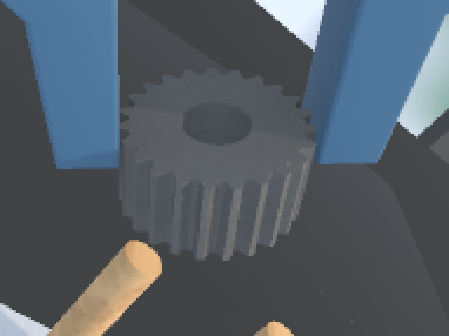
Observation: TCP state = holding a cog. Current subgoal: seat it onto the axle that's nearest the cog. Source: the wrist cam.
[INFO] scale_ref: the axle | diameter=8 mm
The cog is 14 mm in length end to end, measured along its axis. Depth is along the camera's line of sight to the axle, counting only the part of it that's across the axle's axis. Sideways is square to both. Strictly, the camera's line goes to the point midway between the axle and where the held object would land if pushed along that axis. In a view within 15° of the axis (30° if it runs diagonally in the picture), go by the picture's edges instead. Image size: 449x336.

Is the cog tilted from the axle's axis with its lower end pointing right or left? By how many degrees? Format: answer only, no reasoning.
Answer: Right, 27 deg
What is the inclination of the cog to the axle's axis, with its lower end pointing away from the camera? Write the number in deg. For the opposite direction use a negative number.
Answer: 22
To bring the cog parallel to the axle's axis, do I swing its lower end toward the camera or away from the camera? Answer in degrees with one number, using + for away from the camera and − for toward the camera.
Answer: -22
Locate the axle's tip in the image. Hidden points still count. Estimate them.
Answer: (144, 258)
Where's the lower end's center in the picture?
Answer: (208, 194)
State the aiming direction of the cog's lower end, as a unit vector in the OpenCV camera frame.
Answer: [0.01, 0.64, 0.77]
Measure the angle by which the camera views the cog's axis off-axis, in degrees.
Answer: 49 deg
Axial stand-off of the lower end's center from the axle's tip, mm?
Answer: 17.6 mm
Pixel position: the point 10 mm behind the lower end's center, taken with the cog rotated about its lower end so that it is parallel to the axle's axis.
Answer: (249, 150)
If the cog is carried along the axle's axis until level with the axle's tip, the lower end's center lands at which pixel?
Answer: (145, 262)
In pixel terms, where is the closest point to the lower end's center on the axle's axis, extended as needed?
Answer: (206, 190)
